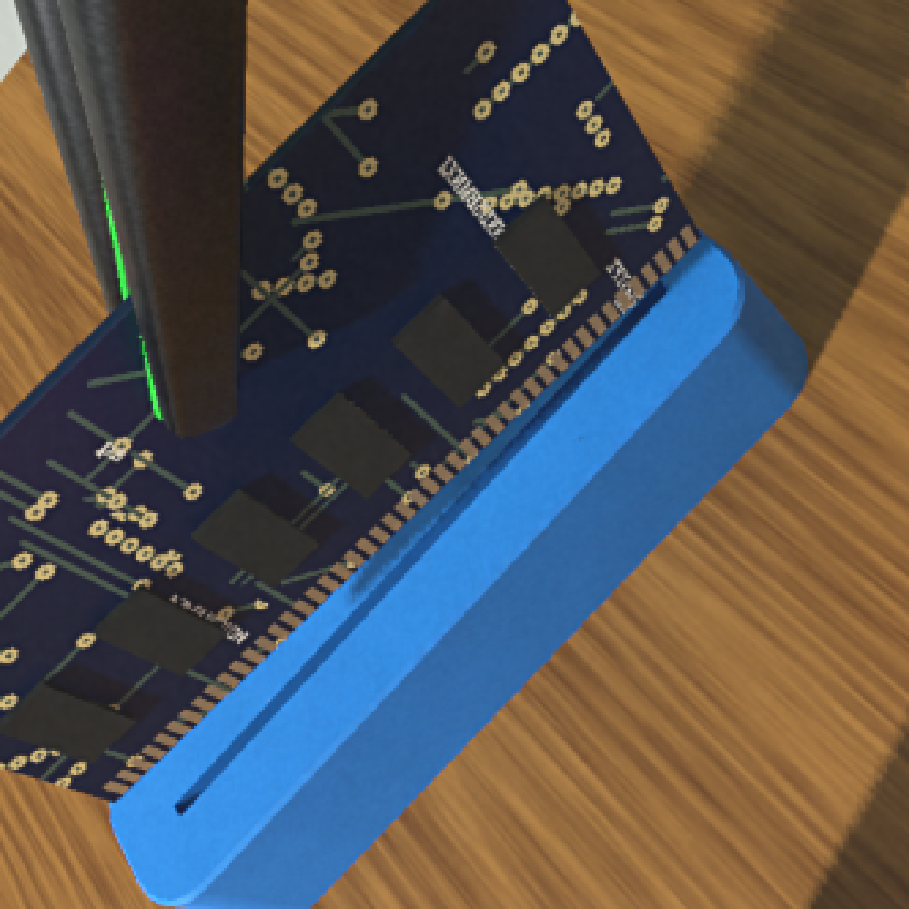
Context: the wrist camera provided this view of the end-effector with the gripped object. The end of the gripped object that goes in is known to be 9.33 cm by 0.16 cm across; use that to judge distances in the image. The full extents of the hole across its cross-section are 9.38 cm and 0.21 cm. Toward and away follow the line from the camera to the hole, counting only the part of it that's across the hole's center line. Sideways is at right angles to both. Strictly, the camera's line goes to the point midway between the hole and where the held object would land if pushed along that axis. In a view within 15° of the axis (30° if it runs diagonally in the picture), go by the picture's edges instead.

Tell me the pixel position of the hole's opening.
(412, 556)
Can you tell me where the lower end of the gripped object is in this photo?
(401, 520)
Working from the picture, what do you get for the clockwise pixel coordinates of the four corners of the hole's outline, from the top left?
(649, 291), (659, 300), (189, 807), (182, 795)
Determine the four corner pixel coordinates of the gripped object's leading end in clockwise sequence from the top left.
(125, 779), (678, 245), (687, 253), (130, 789)
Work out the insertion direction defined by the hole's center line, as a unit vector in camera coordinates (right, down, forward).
[0.53, 0.35, 0.77]
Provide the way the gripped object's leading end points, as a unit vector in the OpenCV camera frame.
[0.45, 0.40, 0.80]
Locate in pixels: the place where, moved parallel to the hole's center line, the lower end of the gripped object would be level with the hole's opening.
(479, 563)
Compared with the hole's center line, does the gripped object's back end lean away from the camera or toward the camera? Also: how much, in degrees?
3 deg toward
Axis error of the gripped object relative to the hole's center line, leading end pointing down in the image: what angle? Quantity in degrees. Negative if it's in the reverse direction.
5
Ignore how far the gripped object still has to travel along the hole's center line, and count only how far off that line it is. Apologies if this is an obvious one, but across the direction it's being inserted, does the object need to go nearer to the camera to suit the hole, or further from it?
further
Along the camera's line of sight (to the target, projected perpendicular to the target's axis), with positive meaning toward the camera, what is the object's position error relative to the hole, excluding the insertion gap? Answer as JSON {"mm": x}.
{"mm": 10}
